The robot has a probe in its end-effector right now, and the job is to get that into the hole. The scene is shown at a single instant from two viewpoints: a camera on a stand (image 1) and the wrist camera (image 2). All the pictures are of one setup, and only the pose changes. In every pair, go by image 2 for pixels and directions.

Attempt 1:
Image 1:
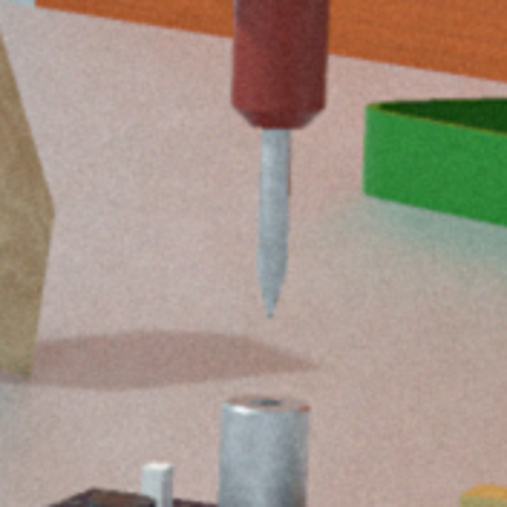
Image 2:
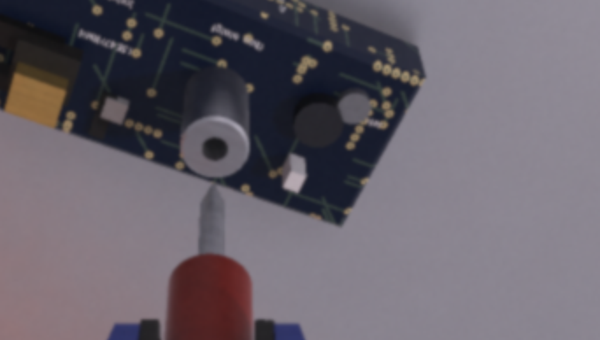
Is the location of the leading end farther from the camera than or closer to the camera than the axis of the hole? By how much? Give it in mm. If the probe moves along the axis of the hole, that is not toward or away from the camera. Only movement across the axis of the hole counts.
0.0 mm
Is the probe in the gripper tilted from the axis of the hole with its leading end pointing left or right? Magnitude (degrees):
0°

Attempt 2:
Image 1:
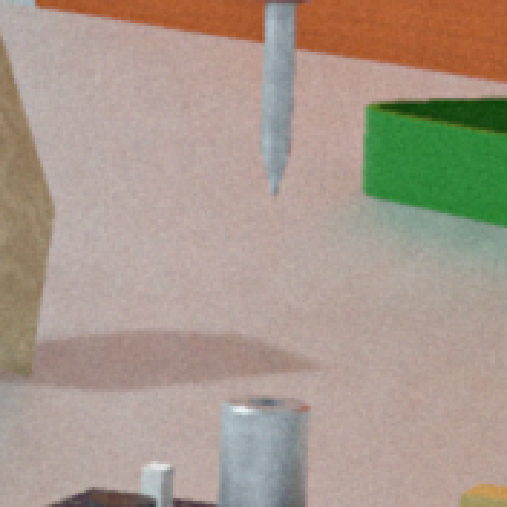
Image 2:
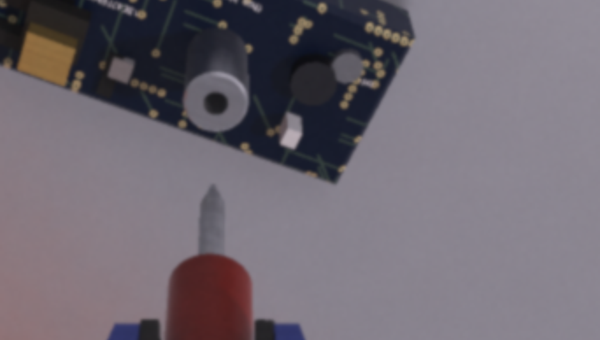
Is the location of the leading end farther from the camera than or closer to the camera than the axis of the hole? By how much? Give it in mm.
0.0 mm
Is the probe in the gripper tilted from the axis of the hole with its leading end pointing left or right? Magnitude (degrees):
0°
